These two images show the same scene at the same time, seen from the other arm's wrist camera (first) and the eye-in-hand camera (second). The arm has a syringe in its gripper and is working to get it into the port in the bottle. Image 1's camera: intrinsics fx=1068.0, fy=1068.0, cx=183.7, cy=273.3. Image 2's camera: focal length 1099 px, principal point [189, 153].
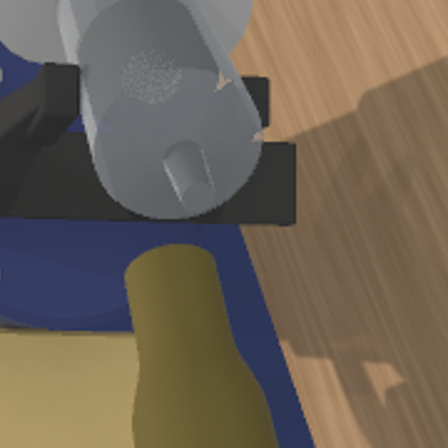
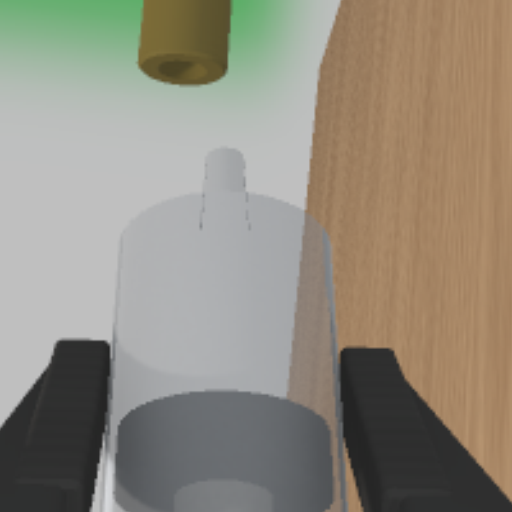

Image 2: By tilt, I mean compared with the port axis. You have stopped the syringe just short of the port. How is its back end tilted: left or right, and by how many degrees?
Right, 2°
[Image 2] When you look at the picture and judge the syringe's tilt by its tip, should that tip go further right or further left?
The tip should go further right.
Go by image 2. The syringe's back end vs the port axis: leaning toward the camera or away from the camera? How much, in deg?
toward, 20 deg
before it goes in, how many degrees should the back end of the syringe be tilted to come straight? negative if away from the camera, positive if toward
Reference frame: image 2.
-20°
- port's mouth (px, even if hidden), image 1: [169, 268]
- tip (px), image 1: [198, 198]
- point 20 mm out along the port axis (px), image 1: [142, 137]
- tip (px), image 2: [224, 158]
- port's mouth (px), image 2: [182, 70]
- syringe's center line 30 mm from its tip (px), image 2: [223, 403]
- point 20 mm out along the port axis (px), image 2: [168, 235]
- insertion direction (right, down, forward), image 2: [0.08, -0.95, 0.30]
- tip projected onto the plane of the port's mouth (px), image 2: [230, 72]
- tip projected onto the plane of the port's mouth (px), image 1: [215, 269]
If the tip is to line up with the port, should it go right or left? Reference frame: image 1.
left
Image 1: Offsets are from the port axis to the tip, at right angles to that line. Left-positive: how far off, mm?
-5 mm
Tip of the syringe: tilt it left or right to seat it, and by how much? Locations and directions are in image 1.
Left by 4°
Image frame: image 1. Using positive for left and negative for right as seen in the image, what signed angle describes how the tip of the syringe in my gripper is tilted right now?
-4°
